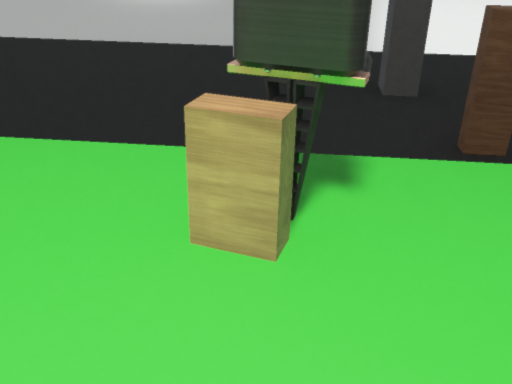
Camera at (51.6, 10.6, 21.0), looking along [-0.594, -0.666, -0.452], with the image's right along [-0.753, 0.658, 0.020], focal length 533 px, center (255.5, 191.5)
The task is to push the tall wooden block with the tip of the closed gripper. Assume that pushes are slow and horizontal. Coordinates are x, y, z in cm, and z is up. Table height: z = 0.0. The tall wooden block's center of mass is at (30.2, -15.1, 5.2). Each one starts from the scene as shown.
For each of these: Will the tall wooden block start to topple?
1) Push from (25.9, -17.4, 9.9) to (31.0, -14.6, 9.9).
Yes
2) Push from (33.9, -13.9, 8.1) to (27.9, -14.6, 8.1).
Yes
